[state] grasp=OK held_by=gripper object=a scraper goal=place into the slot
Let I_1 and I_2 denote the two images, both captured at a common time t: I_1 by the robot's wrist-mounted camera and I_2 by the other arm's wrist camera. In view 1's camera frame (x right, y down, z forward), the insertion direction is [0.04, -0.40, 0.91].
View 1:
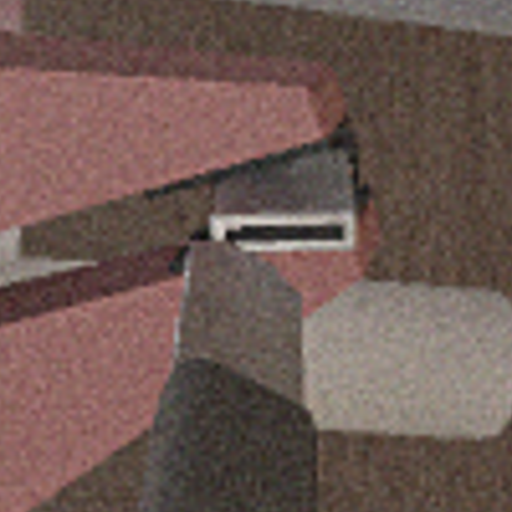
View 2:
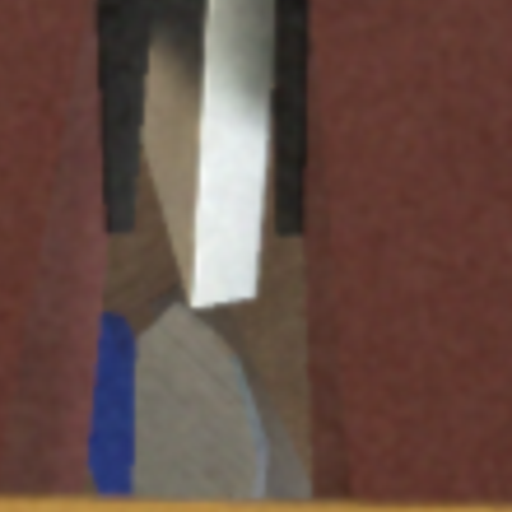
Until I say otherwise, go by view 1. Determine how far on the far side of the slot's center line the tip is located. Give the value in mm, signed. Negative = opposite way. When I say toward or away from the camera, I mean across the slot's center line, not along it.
0.3
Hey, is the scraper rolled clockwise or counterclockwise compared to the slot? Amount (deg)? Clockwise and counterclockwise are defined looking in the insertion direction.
clockwise, 29°
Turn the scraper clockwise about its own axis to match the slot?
no
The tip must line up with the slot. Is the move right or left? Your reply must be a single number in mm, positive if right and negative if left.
4.7
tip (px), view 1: [246, 253]
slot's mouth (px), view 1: [284, 233]
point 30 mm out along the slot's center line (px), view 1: [285, 306]
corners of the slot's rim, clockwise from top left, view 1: [224, 227], [344, 223], [345, 239], [225, 243]
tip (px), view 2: [204, 328]
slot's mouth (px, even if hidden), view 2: [194, 211]
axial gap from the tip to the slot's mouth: 8.3 mm
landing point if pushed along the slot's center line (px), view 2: [208, 259]
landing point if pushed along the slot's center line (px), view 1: [247, 235]
